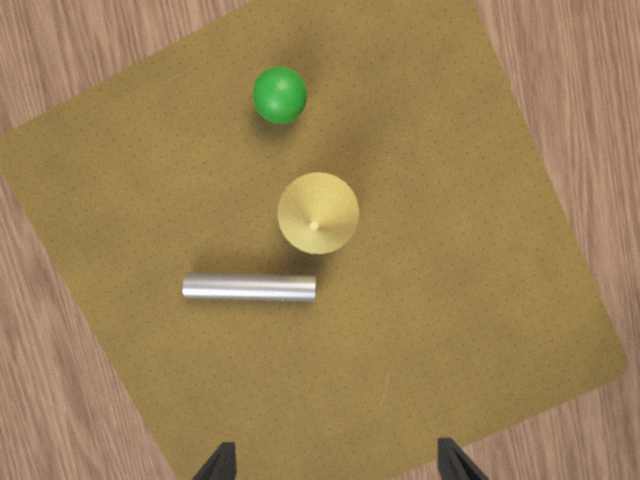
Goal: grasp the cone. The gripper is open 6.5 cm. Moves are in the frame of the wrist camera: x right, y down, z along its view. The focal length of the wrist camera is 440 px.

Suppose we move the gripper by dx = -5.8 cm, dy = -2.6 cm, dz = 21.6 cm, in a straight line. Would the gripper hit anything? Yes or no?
Yes

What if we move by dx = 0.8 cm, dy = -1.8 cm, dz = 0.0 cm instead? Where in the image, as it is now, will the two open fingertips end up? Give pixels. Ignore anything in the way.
(260, 403) and (461, 398)

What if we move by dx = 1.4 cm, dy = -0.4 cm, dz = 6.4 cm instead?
(291, 382) and (431, 379)

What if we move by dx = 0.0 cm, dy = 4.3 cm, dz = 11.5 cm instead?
(273, 433) and (384, 430)

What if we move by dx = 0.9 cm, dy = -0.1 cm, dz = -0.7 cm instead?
(261, 465) and (474, 461)
